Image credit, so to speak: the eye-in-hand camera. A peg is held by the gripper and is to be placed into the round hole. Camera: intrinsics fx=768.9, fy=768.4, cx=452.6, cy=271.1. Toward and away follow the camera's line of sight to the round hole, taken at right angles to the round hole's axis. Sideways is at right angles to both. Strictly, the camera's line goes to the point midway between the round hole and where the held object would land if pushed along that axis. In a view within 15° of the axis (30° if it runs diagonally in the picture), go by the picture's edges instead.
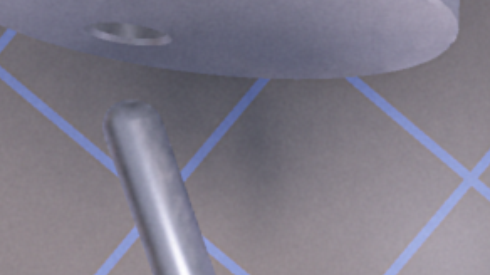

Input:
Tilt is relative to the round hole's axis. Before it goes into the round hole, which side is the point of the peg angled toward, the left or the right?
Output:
It's angled toward the left.

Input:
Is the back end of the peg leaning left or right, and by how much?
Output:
Right, 19°

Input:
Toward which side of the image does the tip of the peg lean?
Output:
Left
